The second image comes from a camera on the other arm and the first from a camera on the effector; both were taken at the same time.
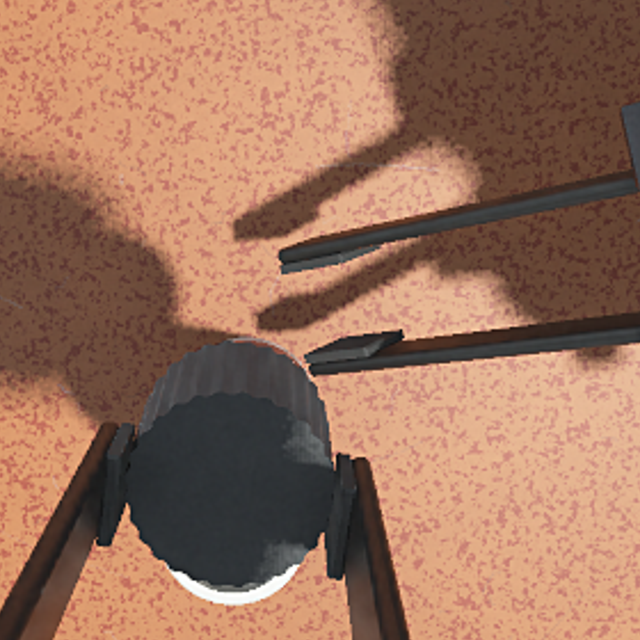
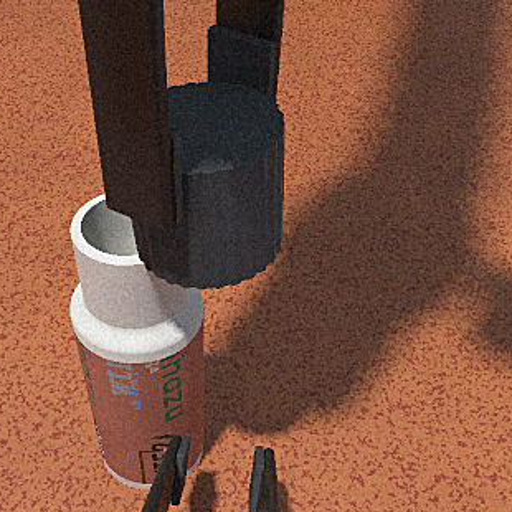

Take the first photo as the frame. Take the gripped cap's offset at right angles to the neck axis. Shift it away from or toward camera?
Away
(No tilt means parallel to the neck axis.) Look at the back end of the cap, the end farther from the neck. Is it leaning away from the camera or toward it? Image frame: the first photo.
Away
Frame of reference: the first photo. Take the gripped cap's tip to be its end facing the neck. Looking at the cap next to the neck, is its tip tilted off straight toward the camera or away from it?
Its tip is tilted off toward the camera.
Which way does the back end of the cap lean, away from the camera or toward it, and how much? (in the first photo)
Away from the camera, 4 degrees.
